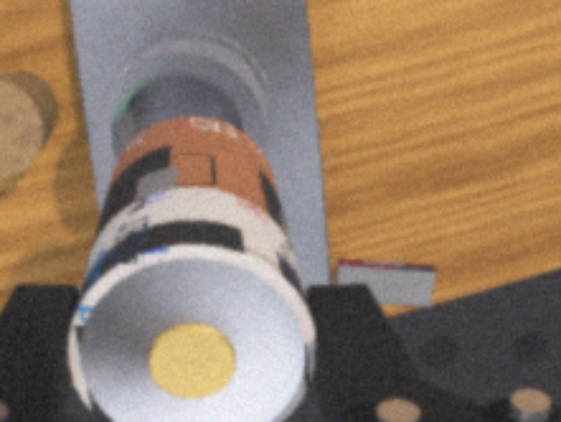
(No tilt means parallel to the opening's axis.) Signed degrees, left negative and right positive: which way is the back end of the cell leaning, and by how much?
+4°

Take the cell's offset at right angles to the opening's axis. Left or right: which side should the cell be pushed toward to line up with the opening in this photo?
left

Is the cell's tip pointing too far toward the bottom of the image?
No

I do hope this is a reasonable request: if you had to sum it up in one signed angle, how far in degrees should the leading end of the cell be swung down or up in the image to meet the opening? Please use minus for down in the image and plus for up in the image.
-4°

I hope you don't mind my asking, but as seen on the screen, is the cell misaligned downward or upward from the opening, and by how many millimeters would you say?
Upward, 2 mm

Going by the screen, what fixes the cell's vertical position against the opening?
Bring it lower

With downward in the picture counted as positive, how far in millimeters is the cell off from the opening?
-2 mm
